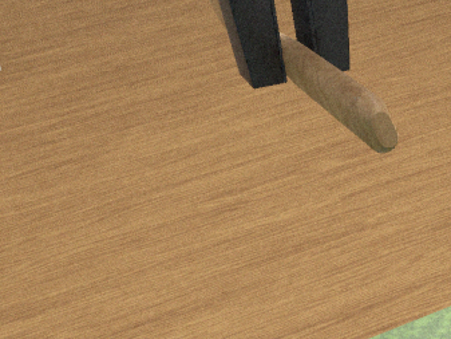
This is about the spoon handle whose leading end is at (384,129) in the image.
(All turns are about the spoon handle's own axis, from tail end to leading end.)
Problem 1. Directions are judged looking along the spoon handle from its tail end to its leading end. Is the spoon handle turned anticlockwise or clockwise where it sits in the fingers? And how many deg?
clockwise, 18°
